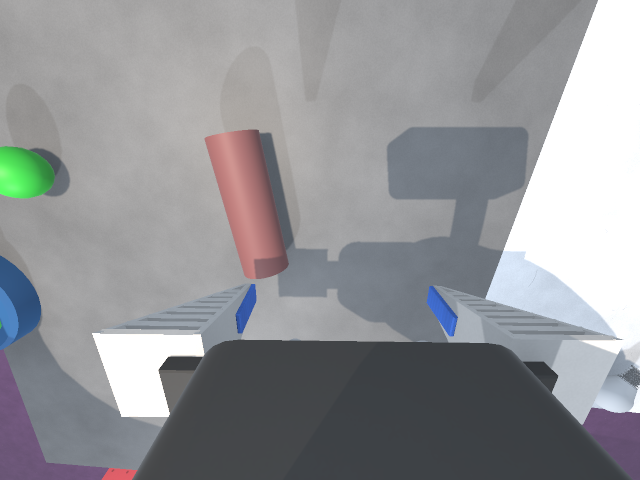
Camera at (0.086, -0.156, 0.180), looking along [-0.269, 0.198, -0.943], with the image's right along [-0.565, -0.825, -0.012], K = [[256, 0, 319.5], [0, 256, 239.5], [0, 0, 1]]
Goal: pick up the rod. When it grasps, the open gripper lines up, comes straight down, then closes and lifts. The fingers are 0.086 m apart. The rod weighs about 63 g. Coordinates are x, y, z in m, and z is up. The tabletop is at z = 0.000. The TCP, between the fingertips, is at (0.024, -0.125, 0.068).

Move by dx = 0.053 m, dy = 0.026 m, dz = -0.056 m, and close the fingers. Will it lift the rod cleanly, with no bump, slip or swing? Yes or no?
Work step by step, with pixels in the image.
Open fingertips: (196, 211) and (324, 212)
Their height above the table: 0.012 m
Way in: clear.
The fingers overlap it by 0.020 m from their tips.
Width at the pads: 0.032 m
Once gripped, the pads press on it about 10° from head-on.
Weight: about 63 g
Center of mass: (250, 207), 0.004 m horizontally from the middle of where it's gripped
The pads can hold that.
Answer: Yes

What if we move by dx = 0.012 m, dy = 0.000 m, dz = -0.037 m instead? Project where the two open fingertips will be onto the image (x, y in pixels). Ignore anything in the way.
(258, 247) and (396, 248)

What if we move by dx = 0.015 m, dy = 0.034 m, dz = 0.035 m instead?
(142, 354) and (365, 357)

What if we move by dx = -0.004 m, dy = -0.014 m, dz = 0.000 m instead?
(283, 283) and (457, 285)

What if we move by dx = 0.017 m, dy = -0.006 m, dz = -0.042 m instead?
(262, 234) and (398, 235)

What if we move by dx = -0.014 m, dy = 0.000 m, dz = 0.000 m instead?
(272, 311) and (439, 313)

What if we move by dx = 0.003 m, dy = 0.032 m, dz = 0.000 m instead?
(203, 317) and (368, 319)

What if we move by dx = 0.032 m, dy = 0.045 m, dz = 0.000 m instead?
(147, 290) and (317, 292)
